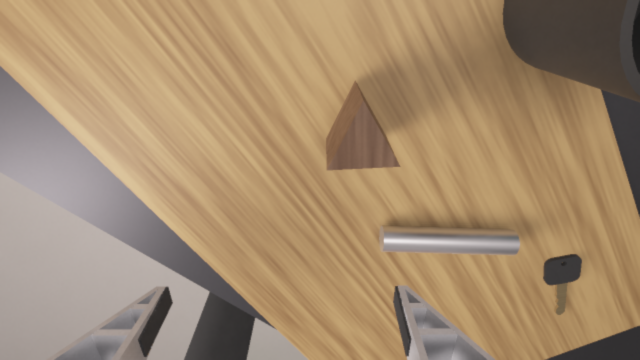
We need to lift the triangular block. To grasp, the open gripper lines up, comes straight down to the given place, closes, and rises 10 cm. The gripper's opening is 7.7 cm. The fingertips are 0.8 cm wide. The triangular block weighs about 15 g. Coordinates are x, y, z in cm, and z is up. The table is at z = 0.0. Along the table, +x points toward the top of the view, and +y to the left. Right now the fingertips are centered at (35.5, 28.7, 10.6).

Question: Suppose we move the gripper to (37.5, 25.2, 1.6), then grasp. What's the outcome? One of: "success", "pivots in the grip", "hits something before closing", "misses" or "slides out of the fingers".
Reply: success
